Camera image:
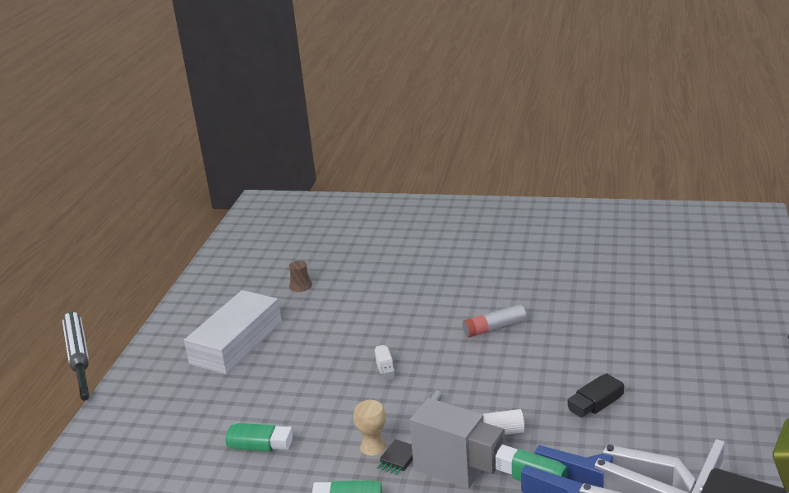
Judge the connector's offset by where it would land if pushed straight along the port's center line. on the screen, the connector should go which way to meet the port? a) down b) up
b
